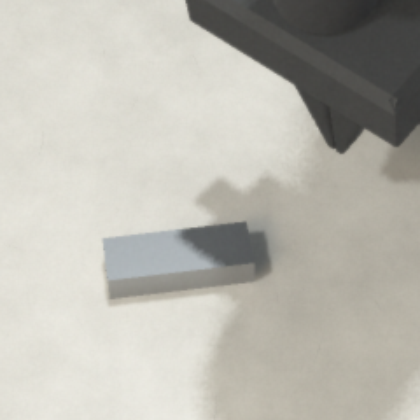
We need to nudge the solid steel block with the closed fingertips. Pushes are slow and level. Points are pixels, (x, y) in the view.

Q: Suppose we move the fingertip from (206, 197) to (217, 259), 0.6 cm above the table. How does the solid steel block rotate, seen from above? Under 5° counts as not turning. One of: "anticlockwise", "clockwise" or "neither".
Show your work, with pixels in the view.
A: In the view, it goes mostly down.
The center of mass is at (178, 260).
The push's line passes right of the center of mass.
Pushing down, right of the center of mass, turns it clockwise.
Answer: clockwise
